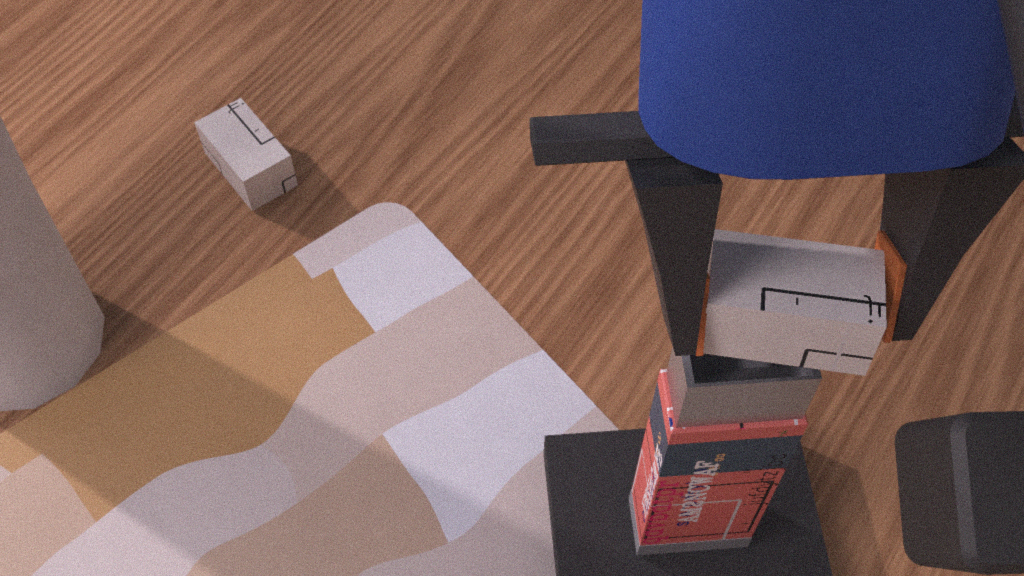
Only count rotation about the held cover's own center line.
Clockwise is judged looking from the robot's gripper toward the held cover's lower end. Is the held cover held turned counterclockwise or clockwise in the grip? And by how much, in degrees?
clockwise, 15°
